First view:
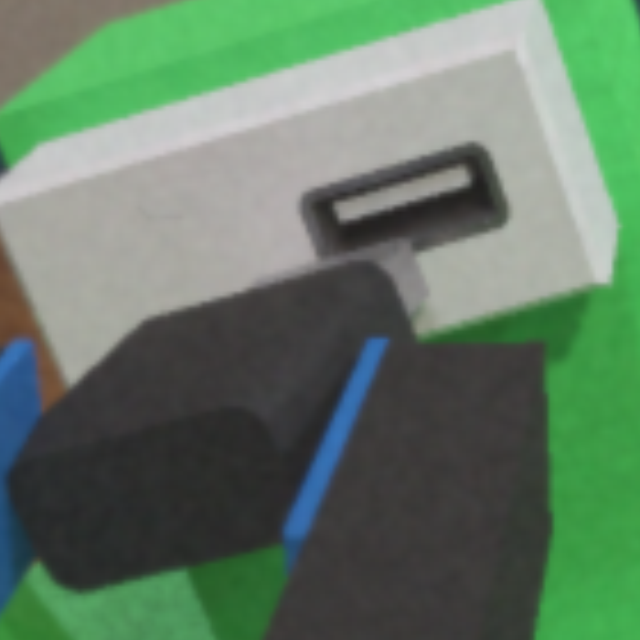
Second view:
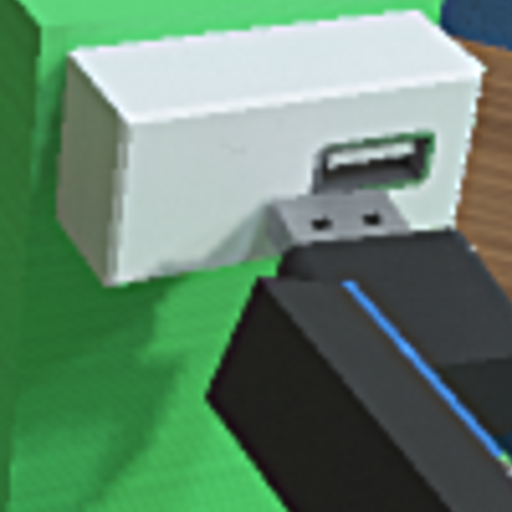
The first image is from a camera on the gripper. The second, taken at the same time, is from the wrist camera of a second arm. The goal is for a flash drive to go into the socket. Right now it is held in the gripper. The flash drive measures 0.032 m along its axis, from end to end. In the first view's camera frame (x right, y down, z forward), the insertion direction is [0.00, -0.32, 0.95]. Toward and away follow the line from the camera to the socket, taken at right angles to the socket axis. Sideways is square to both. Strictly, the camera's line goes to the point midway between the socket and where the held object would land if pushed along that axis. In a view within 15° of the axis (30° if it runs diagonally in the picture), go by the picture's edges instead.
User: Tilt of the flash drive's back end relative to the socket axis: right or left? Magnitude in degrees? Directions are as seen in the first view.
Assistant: Left, 7°
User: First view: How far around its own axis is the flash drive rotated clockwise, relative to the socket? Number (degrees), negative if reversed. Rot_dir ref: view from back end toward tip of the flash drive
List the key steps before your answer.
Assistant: Across its tip, its midline runs from (330, 256) to (354, 314)
Matched to the socket, that would run from (331, 256) to (353, 314)
So it's rolled about 2° counterclockwise
So: -2
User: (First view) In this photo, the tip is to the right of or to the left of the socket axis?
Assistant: Left
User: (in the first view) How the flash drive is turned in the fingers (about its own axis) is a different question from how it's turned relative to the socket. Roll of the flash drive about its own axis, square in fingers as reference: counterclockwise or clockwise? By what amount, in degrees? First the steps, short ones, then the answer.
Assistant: Across its tip, its midline runs from (330, 256) to (354, 314)
Square in the fingers, that would run from (340, 255) to (345, 315)
So it's rolled about 19° counterclockwise
So: Counterclockwise, 19°
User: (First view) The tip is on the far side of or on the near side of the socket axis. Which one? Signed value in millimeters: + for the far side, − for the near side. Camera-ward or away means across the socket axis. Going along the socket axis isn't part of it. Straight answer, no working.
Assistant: +6.6
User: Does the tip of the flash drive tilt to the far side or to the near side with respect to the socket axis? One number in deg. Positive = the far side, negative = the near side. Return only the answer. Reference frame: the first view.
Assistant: -6
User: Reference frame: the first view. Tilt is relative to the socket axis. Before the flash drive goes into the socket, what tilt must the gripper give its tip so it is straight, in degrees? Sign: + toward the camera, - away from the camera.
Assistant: -6°
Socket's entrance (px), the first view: (404, 209)
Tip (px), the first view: (342, 285)
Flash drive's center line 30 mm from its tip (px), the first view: (170, 483)
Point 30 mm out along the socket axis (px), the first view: (325, 376)
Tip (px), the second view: (325, 211)
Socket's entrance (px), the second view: (373, 165)
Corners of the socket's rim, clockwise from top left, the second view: (323, 152), (429, 136), (421, 178), (316, 194)
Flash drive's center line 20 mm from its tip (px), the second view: (397, 324)
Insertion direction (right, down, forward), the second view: [-0.39, -0.51, 0.77]
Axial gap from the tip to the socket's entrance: 1.3 mm
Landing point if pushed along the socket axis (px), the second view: (319, 204)
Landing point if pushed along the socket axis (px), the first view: (345, 279)
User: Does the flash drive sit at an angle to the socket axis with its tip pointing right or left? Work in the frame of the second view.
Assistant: Right
